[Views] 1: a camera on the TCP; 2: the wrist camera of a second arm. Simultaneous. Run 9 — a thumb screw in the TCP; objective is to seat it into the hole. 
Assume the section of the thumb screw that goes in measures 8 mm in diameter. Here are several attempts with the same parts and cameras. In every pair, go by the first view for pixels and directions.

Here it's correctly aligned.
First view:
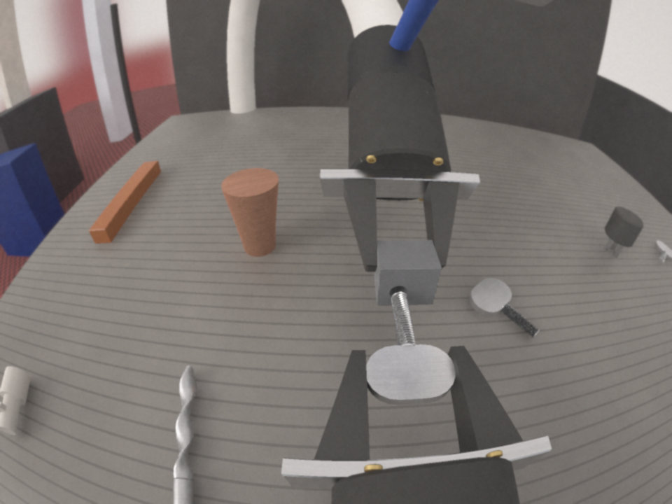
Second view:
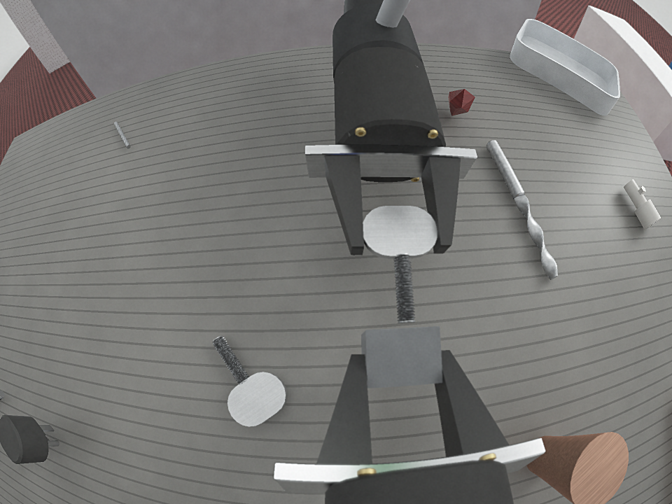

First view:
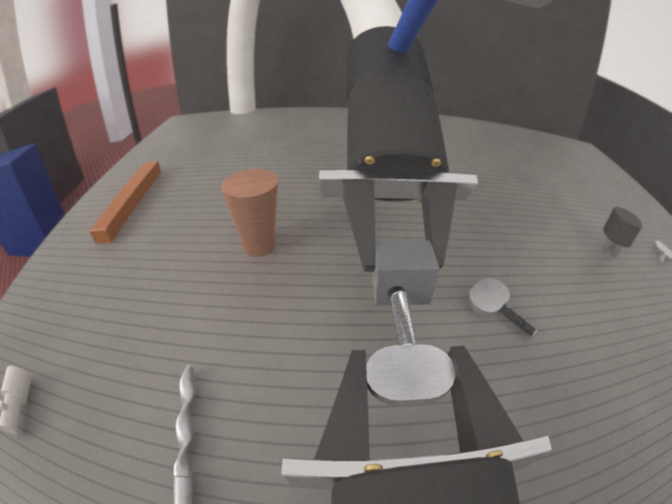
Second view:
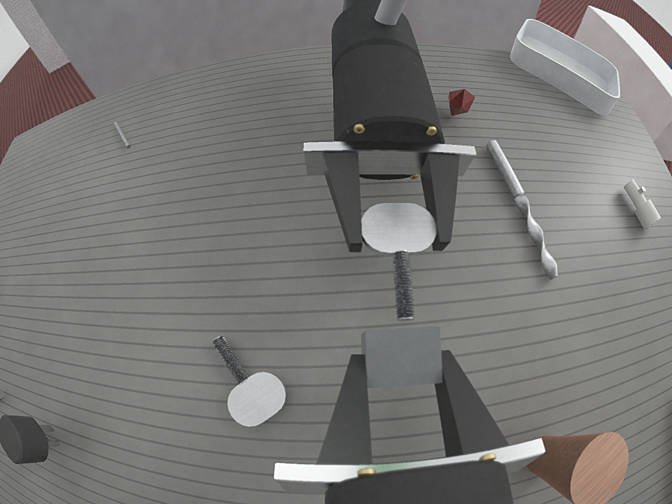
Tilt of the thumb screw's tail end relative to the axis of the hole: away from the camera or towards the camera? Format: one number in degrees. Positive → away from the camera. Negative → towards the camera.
1
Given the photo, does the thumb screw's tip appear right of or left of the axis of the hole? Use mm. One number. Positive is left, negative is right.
-0.9
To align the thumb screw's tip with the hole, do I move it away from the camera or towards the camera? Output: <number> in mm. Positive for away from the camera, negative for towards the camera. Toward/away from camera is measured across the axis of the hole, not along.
1.5

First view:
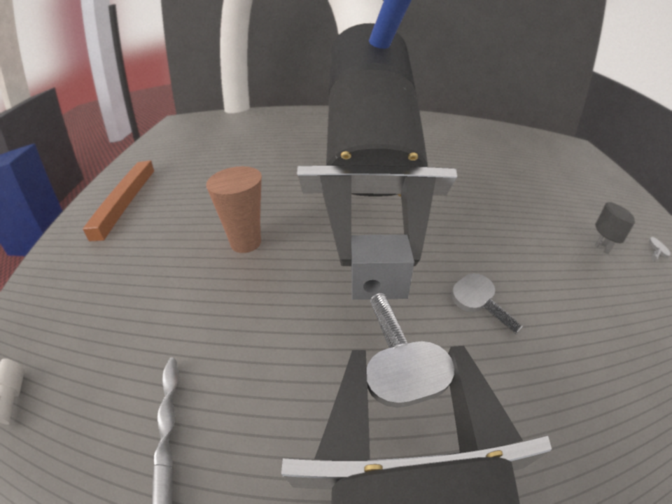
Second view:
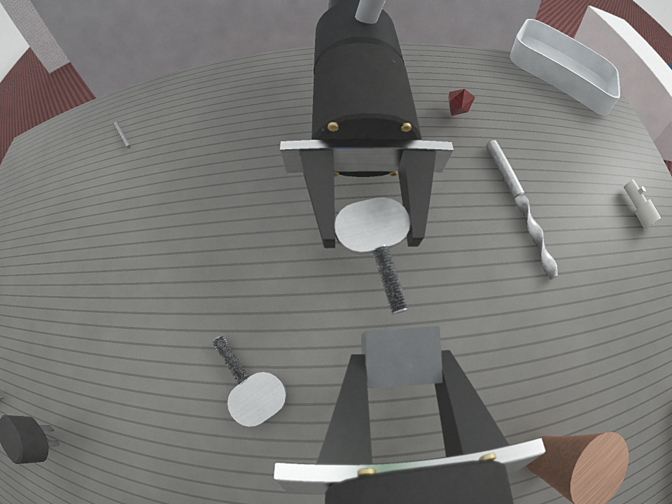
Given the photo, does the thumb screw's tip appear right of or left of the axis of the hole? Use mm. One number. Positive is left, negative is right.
-2.2
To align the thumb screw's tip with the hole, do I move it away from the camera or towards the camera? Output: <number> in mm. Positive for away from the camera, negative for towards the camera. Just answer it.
-0.6
